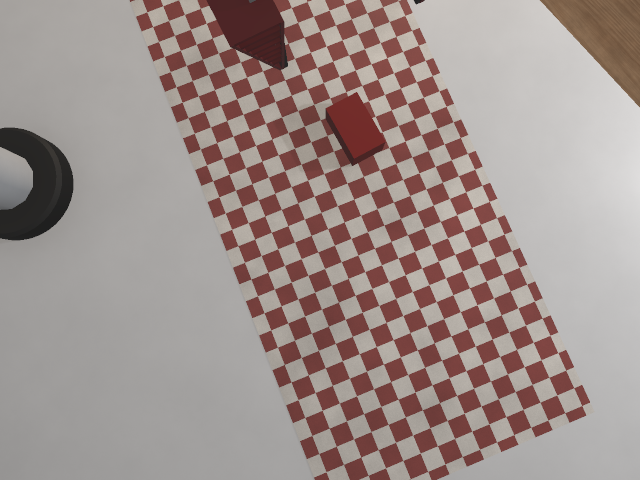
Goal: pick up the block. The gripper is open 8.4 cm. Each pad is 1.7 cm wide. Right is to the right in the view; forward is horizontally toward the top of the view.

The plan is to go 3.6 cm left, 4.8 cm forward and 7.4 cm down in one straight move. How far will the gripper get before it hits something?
All the way
